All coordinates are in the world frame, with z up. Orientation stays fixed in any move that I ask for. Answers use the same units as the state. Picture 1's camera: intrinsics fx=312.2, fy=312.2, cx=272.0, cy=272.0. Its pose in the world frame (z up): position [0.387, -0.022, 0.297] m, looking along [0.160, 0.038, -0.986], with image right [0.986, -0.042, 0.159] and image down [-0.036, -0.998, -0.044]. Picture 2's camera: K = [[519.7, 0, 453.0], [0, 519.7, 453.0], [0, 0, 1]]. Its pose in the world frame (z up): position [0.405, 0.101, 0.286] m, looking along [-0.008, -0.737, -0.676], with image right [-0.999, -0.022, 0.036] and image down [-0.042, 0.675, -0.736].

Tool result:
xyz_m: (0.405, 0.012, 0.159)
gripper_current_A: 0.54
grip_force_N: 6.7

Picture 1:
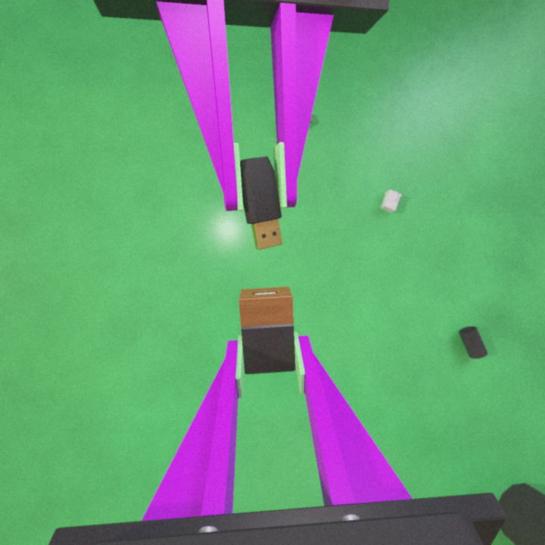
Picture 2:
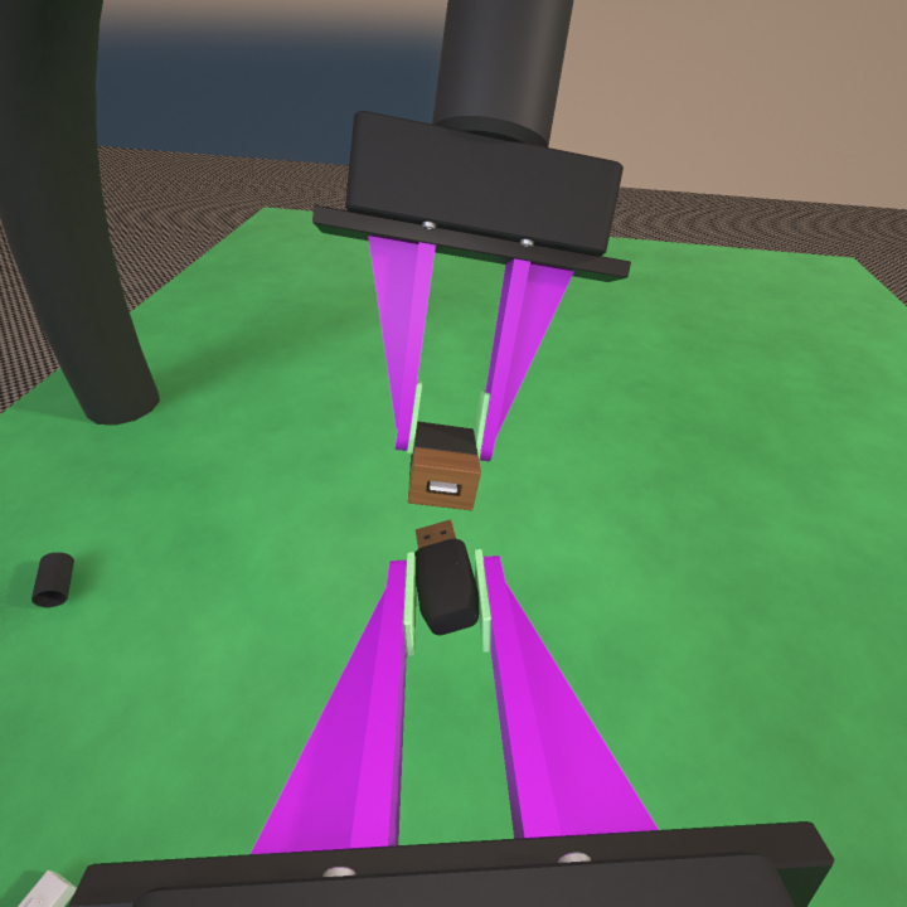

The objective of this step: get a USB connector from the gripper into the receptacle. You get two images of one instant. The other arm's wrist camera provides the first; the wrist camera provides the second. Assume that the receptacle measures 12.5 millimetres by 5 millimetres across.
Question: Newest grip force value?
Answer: 6.7 N
